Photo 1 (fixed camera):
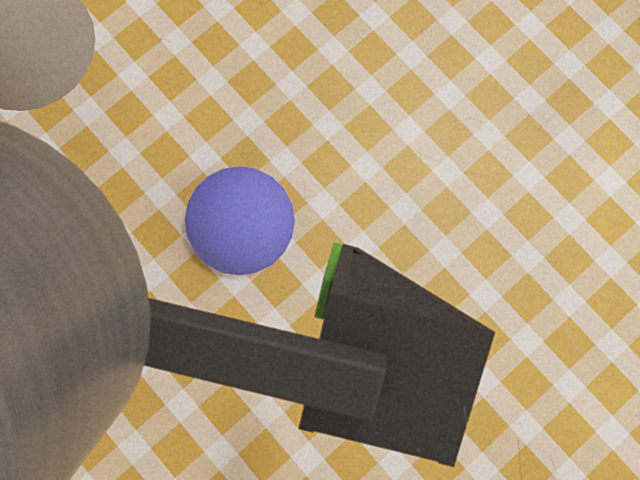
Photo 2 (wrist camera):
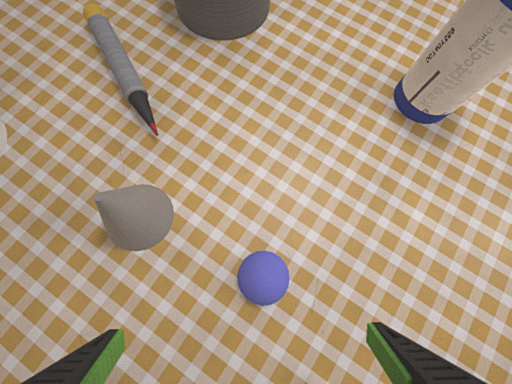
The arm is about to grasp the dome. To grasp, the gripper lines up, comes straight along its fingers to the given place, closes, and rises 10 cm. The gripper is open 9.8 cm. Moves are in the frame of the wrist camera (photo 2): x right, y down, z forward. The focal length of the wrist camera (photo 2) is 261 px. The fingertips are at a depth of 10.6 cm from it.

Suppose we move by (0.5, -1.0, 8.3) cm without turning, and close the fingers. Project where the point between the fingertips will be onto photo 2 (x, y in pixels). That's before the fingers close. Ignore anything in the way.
(257, 258)

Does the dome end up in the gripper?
No
